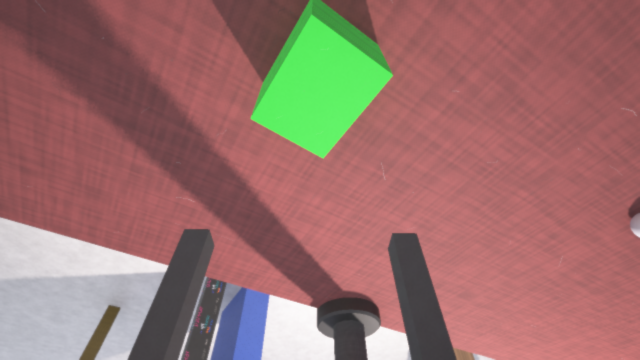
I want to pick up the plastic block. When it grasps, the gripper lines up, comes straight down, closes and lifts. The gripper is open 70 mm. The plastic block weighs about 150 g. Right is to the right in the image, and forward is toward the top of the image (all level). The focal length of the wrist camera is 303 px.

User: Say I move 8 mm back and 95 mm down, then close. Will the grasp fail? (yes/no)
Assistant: yes

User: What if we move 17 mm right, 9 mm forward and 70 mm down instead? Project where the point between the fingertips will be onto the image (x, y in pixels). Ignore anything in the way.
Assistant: (337, 128)

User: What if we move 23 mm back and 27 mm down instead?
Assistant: (305, 225)

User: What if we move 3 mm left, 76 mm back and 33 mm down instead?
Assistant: (304, 273)

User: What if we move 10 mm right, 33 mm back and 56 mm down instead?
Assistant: (323, 199)
